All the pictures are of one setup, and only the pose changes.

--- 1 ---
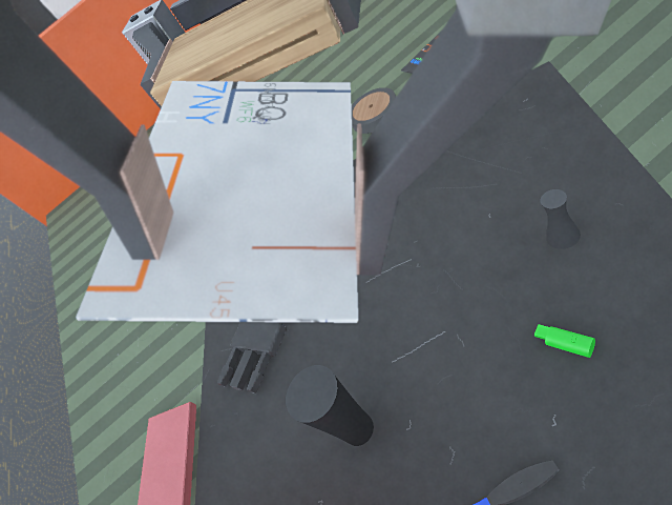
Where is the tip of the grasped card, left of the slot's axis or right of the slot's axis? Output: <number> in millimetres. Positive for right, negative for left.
6.9

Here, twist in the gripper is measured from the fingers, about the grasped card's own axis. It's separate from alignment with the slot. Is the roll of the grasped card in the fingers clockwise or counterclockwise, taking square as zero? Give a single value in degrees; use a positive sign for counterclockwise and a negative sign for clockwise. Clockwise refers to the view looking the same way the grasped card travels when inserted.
-1

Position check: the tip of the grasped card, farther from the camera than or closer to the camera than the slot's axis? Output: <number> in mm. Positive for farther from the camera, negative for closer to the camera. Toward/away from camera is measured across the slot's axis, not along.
-3.1

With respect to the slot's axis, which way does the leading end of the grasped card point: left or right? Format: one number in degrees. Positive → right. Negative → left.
0

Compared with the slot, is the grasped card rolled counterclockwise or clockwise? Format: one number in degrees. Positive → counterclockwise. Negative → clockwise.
-26

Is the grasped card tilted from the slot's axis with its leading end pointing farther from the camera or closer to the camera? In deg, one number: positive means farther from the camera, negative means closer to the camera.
0
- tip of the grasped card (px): (261, 82)
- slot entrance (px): (241, 68)
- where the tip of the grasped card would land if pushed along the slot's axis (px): (264, 66)

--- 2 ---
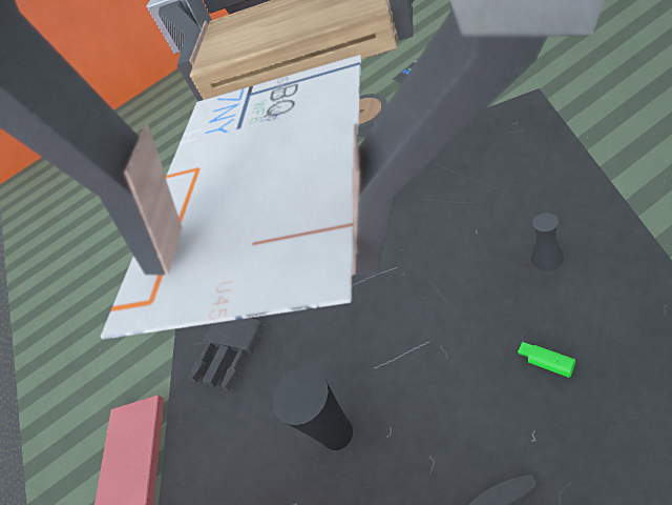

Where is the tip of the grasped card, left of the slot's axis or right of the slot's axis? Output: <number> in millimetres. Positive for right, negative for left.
-3.9

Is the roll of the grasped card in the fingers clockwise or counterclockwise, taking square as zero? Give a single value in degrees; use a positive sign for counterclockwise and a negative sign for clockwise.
18

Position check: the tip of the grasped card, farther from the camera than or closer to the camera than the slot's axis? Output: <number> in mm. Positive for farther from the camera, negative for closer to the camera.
2.4

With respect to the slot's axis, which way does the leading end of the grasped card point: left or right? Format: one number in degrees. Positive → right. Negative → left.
3

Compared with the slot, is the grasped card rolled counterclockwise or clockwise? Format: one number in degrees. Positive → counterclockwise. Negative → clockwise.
1

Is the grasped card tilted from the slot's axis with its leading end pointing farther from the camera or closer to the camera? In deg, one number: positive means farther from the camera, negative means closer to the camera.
-1
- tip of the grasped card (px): (275, 80)
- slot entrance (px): (290, 62)
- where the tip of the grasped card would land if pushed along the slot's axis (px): (277, 67)

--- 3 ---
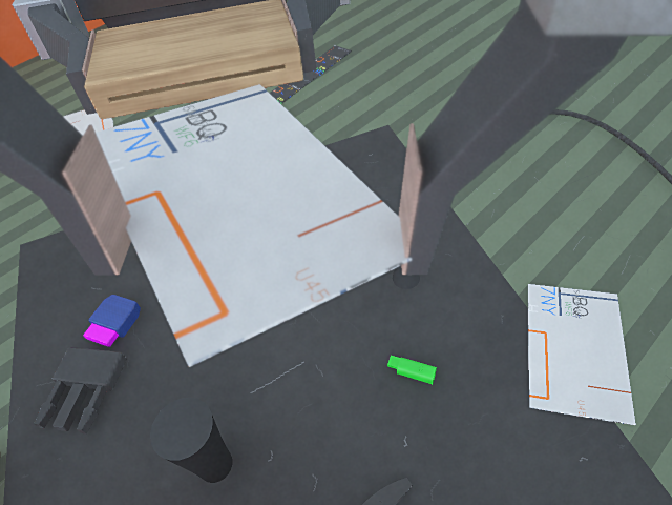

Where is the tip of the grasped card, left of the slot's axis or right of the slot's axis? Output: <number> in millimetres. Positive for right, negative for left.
-6.6

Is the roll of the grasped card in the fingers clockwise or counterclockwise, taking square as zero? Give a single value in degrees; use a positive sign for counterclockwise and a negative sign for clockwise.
1

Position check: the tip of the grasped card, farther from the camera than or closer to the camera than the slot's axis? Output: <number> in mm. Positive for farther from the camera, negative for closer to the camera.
3.7

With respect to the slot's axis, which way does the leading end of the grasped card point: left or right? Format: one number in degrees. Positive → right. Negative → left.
-18

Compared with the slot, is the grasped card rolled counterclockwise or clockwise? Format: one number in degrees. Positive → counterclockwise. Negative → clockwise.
-4

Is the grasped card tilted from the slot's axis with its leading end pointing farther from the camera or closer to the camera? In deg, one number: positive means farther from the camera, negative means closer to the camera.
5
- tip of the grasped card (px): (177, 109)
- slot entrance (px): (198, 83)
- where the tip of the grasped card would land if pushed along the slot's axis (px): (177, 93)

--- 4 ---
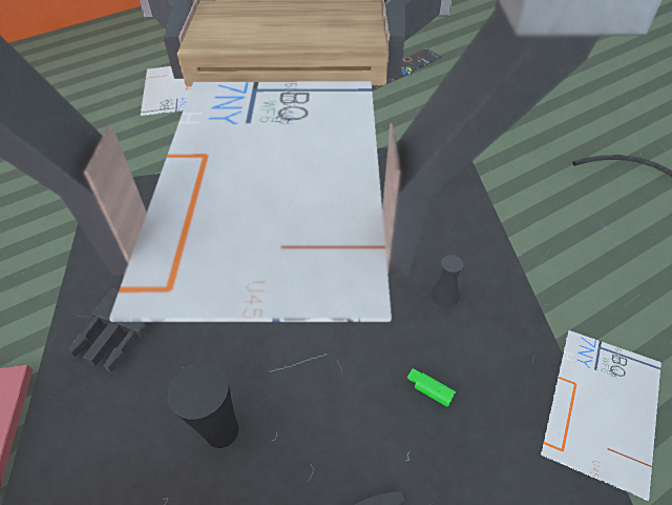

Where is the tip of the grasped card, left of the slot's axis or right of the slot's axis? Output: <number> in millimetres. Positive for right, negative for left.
0.0

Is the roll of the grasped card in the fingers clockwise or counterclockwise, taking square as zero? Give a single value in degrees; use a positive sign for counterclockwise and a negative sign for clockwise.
0

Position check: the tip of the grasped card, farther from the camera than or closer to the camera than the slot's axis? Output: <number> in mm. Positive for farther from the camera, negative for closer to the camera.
0.0

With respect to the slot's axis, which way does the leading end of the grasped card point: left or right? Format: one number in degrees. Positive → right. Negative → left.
0

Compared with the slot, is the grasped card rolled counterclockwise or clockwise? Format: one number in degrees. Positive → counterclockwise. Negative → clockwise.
0

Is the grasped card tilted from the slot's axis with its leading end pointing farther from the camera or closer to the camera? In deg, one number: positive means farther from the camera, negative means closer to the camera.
0
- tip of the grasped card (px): (282, 82)
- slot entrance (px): (284, 69)
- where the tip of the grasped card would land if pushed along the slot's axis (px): (284, 69)

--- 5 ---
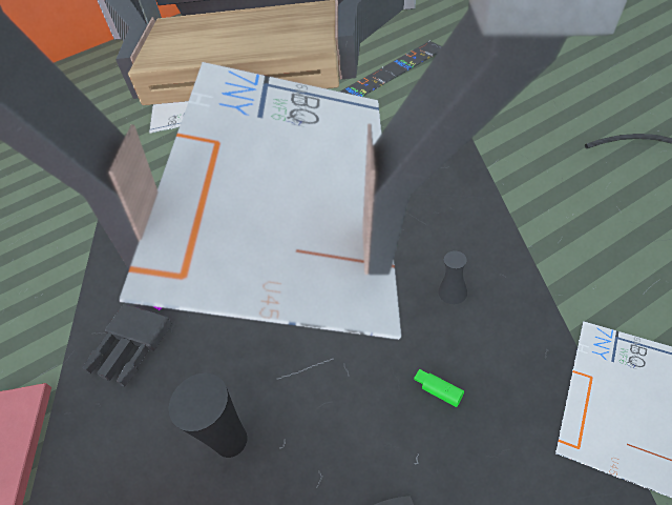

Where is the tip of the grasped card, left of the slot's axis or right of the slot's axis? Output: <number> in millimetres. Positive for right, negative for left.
17.5

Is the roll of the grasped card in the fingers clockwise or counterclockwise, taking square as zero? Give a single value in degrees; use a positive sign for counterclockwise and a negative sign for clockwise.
-14

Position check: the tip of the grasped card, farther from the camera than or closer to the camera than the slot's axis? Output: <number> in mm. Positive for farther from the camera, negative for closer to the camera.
-6.7

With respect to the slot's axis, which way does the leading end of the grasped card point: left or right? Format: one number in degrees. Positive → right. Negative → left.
0

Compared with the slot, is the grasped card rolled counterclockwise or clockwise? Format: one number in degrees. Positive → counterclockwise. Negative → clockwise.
-19

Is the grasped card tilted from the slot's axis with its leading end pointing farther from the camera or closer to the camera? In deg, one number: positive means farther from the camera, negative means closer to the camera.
0
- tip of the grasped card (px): (292, 82)
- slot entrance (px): (234, 80)
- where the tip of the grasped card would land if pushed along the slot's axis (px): (293, 75)

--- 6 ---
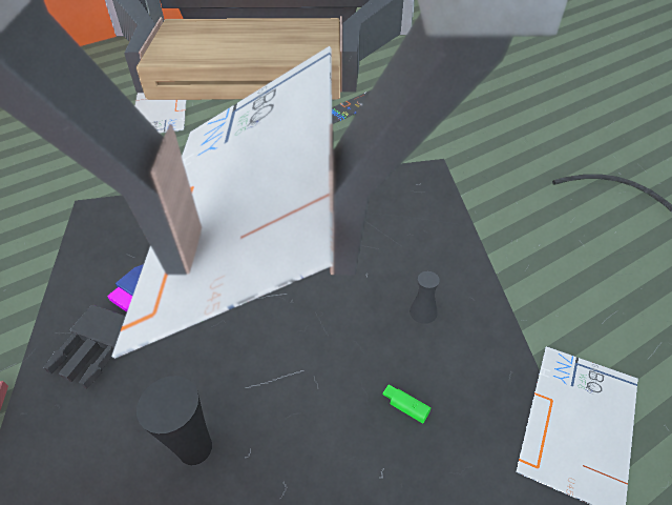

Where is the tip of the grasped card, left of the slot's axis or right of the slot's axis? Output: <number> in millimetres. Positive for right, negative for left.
5.5

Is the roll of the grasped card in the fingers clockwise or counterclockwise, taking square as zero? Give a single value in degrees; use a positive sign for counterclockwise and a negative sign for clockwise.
31

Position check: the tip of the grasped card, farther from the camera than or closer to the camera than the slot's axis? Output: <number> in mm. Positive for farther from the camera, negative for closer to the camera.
-3.7

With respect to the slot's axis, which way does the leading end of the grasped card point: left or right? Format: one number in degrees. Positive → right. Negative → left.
0

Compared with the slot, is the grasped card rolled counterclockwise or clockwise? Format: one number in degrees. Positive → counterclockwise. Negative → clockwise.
31

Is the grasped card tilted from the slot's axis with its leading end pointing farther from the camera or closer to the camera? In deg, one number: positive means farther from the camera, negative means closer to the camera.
1
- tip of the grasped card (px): (256, 92)
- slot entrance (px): (240, 83)
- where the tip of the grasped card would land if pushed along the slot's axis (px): (259, 78)
